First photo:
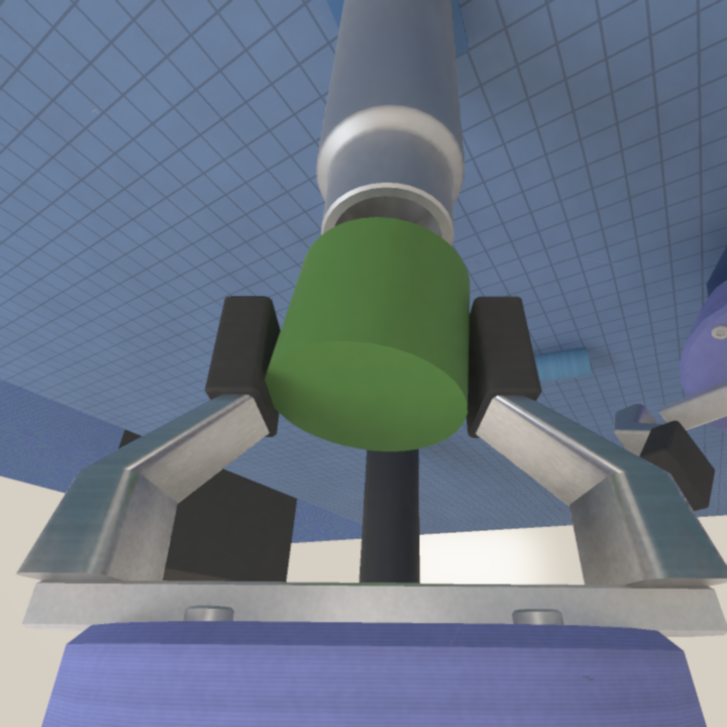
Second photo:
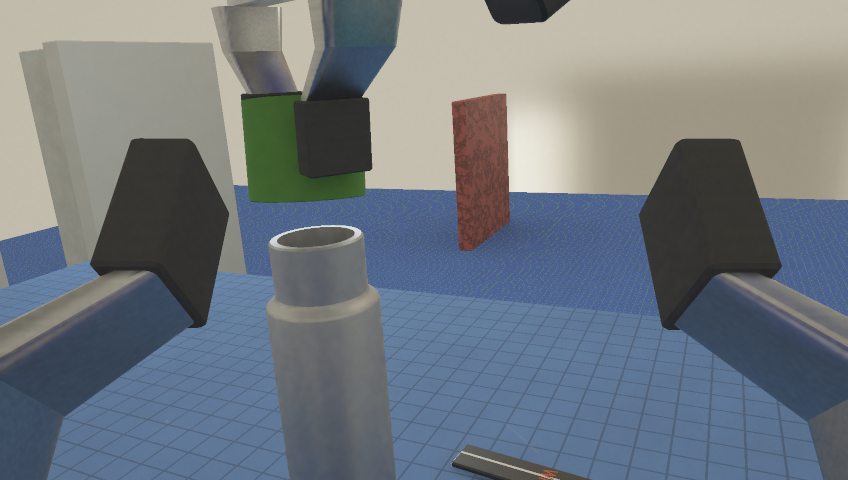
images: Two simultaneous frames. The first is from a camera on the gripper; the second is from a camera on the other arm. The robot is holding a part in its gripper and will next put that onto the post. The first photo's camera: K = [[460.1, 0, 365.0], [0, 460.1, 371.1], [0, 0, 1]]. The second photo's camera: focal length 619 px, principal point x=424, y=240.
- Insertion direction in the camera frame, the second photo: [0.06, 0.96, 0.26]
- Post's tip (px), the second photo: x=316, y=236
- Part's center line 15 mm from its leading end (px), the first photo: x=375, y=341
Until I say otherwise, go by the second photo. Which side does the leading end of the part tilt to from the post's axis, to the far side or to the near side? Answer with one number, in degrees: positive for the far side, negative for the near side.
-7
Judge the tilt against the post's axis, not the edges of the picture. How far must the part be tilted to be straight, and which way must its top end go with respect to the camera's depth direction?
7 degrees, top end toward the camera
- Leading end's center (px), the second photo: x=308, y=197
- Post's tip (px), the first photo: x=386, y=241
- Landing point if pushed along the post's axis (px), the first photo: x=386, y=244
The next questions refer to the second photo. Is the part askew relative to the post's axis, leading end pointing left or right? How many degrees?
Left, 2°
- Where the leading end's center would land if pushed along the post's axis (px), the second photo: x=313, y=237
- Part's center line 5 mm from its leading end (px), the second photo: x=307, y=181
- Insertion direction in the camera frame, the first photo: [0.06, -0.86, 0.51]
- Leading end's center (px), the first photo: x=384, y=287
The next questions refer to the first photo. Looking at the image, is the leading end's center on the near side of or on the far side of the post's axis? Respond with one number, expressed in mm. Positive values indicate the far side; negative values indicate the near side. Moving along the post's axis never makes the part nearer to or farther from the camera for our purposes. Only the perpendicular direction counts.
1
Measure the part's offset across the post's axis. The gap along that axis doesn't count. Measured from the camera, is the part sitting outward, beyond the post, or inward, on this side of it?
Outward
